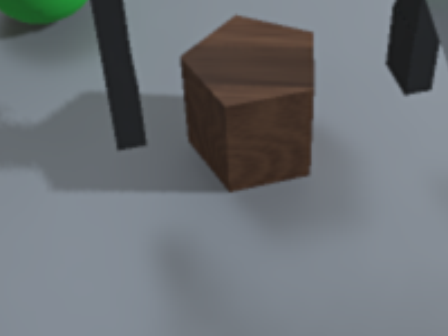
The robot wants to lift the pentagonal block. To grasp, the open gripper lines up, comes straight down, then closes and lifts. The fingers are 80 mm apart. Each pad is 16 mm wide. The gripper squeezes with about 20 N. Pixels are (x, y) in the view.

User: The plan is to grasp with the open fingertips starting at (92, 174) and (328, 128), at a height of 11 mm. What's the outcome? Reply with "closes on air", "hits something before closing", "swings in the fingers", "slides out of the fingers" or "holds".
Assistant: holds
